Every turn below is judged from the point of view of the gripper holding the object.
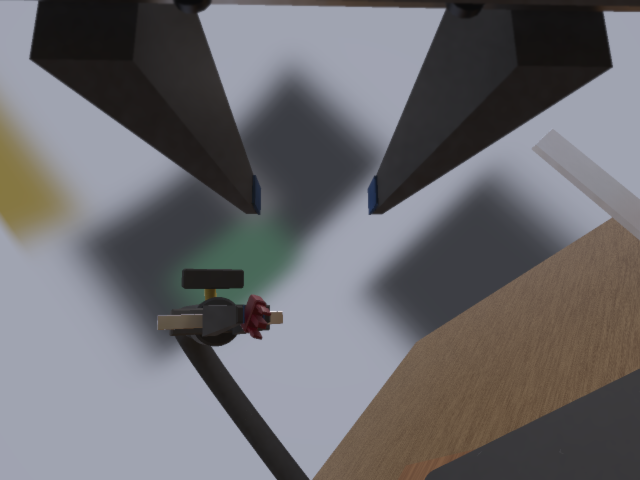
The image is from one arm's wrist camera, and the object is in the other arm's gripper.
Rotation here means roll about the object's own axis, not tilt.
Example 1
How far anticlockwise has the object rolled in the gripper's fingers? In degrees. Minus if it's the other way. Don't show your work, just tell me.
16
